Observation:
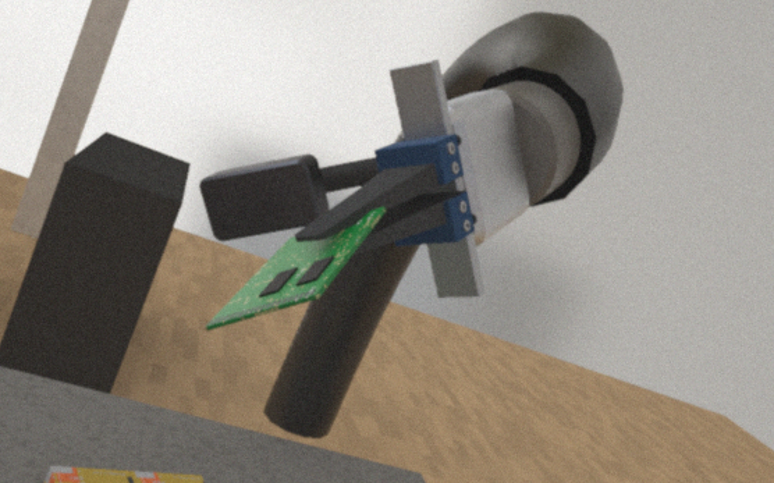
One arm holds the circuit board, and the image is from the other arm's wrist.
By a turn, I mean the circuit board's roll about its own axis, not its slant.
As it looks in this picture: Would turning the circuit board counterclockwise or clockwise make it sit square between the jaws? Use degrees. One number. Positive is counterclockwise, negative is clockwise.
-10
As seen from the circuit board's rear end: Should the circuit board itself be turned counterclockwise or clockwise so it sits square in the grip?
counterclockwise
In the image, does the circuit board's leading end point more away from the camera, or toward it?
toward
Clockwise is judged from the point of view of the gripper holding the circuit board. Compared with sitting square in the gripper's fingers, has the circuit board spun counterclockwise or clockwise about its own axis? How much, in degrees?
clockwise, 10°
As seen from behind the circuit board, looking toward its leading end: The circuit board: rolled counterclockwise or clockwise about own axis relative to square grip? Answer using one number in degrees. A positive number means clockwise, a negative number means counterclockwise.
10
